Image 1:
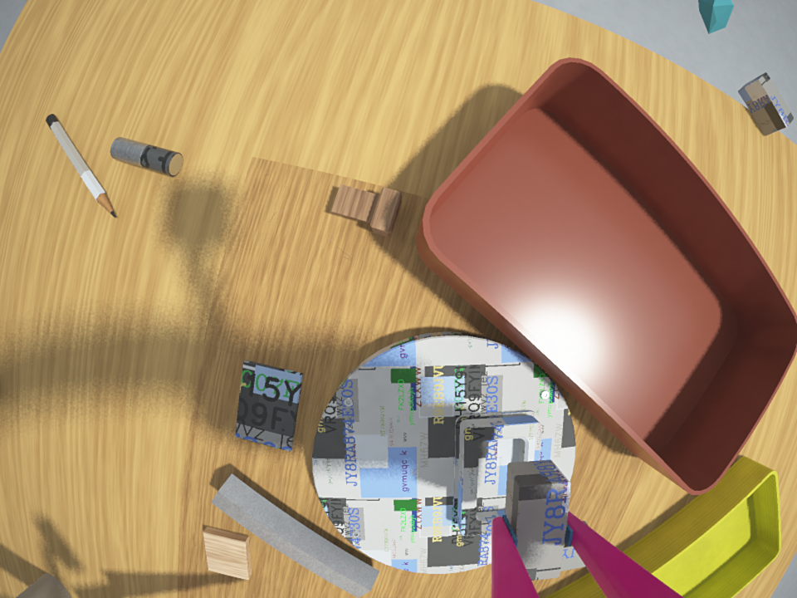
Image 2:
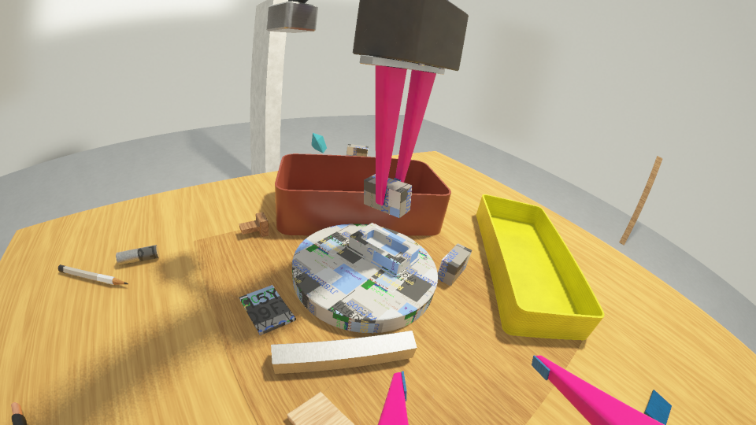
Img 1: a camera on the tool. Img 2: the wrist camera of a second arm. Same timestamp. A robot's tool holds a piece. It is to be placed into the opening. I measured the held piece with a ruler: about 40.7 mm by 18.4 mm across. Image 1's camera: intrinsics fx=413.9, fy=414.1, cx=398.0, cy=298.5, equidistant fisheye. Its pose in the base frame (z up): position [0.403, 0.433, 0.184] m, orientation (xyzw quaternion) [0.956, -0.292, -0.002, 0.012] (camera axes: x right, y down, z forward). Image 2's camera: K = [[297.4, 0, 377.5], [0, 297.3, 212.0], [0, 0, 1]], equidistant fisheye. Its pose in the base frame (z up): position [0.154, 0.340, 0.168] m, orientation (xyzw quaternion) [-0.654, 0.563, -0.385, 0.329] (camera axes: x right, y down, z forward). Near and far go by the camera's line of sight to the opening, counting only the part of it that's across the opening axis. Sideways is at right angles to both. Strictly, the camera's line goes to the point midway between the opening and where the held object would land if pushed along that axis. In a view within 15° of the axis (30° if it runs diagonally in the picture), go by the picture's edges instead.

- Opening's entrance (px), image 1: (501, 482)
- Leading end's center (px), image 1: (527, 506)
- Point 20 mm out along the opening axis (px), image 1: (511, 502)
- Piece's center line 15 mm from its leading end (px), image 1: (535, 522)
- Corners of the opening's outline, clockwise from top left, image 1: (479, 442), (526, 438), (519, 518), (476, 523)
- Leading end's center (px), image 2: (386, 207)
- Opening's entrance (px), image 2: (384, 241)
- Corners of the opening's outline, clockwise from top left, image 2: (359, 236), (373, 228), (410, 247), (397, 257)
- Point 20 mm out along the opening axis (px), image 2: (387, 224)
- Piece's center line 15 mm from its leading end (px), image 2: (387, 192)
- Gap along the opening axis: 35.4 mm
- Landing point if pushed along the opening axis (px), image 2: (381, 238)
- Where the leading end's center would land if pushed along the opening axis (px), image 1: (506, 471)
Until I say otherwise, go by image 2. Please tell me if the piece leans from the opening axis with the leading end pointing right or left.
Right
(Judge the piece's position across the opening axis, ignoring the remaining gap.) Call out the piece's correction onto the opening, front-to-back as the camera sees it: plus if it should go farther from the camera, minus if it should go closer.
-5.0 mm
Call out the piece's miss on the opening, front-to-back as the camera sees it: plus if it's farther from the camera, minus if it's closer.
+5.0 mm
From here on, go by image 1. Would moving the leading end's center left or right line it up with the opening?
Left
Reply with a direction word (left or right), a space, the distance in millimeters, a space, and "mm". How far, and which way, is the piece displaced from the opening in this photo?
right 4.8 mm
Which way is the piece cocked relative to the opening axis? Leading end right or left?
Right
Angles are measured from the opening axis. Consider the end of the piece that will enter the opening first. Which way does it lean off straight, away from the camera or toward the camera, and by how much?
Away from the camera, 6°
